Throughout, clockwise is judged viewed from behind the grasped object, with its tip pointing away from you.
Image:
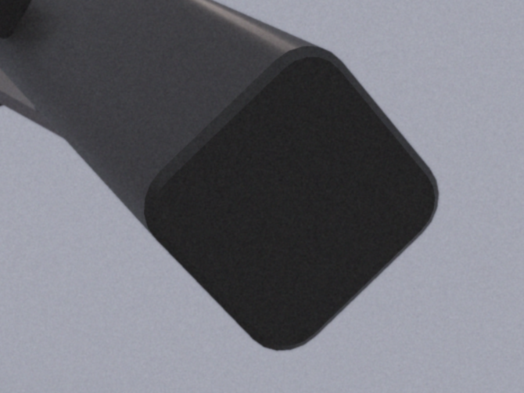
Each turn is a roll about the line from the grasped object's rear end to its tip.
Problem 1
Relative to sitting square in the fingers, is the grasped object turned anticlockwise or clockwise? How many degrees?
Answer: 16° anticlockwise
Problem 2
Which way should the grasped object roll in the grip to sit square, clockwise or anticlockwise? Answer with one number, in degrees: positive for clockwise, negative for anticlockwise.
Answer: 16
